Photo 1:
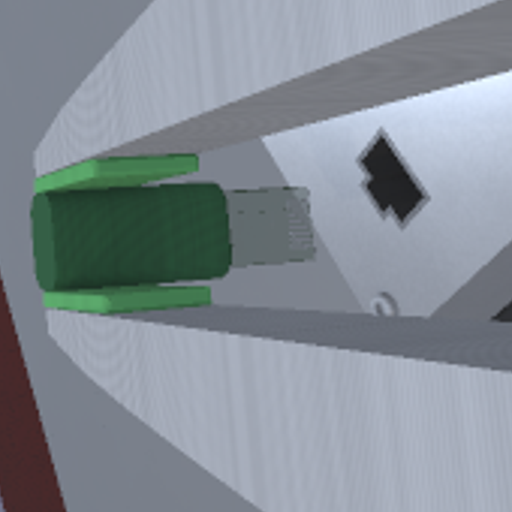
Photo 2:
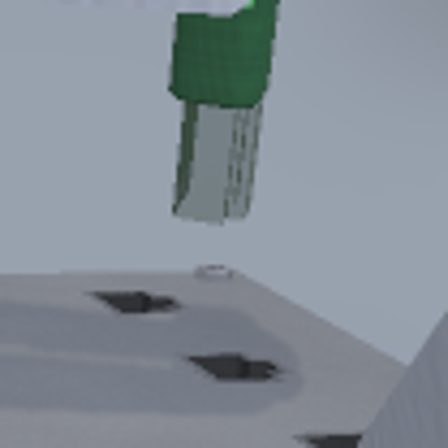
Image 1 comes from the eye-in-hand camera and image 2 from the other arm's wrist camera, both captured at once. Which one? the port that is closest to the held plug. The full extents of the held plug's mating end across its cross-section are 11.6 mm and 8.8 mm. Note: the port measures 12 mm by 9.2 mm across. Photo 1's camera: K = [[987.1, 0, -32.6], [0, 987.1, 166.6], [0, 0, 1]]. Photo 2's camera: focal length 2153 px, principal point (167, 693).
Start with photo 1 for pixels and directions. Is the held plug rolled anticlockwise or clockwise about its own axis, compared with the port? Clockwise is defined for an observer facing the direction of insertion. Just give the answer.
clockwise
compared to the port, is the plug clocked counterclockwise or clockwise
clockwise
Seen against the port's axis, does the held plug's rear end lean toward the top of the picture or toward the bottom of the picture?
up
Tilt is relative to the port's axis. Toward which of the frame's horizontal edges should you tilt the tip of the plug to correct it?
Toward the top edge
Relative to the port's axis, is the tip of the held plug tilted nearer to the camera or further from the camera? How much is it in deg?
nearer, 4°
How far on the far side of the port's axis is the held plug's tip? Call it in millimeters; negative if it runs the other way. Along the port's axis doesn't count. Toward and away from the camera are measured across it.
8.4
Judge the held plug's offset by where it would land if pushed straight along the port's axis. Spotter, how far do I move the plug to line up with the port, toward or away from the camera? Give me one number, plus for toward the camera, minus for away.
+8.4 mm
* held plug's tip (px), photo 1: (301, 224)
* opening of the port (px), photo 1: (391, 178)
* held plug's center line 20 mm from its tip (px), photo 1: (183, 232)
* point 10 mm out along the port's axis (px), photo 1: (337, 189)
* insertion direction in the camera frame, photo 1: [0.94, -0.16, 0.29]
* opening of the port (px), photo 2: (132, 302)
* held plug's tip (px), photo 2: (205, 209)
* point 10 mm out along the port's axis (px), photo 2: (136, 224)
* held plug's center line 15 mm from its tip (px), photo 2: (218, 92)
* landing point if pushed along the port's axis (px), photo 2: (199, 301)
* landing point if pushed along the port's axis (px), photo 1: (363, 210)
